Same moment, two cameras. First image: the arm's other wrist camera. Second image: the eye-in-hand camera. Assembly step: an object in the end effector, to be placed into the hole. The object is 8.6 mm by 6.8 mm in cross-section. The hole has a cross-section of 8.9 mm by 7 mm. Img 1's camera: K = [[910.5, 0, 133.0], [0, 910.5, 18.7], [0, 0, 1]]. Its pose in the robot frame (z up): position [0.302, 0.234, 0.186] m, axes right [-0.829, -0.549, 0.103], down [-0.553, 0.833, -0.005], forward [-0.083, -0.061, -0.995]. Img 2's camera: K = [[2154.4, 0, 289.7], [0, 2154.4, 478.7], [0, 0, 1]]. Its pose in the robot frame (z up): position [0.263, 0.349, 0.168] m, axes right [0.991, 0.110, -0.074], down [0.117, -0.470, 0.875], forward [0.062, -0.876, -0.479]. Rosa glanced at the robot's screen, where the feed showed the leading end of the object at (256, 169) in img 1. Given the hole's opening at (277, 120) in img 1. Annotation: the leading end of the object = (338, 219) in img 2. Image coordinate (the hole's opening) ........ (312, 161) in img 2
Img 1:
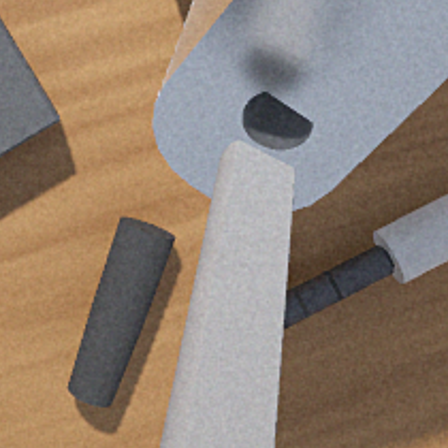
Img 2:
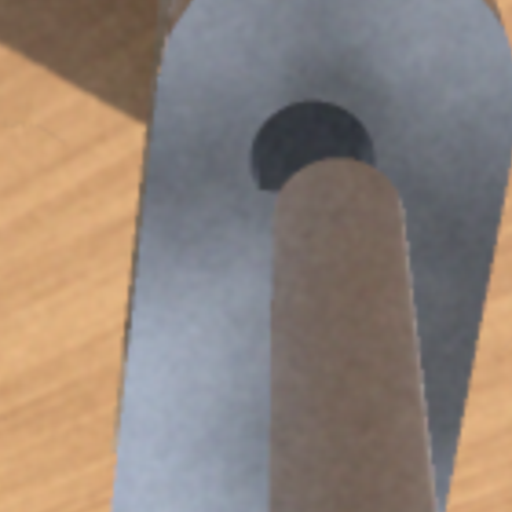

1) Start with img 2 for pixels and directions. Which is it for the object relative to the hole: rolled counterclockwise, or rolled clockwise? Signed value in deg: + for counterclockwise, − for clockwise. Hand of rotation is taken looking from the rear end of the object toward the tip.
7.6
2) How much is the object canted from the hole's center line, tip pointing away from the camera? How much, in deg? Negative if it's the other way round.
-3.1
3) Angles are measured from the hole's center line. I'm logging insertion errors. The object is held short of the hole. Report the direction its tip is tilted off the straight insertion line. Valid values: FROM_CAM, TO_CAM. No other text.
TO_CAM
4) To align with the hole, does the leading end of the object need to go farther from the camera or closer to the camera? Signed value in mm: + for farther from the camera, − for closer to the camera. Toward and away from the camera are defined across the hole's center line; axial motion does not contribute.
0
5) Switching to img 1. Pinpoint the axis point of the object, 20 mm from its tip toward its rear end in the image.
(239, 290)
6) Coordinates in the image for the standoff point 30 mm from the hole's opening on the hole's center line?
(250, 295)
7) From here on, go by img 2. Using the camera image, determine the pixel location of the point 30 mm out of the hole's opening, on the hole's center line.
(317, 334)
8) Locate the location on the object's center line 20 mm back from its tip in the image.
(345, 360)
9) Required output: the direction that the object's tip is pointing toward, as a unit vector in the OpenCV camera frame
[0.00, -0.51, 0.86]
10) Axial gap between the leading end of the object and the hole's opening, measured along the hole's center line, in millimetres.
11 mm
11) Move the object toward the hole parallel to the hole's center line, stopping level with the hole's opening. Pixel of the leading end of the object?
(335, 162)
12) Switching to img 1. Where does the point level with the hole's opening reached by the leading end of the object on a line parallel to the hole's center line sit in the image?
(266, 114)
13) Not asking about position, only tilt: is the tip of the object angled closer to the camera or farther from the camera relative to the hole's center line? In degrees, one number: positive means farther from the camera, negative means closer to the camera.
2.9
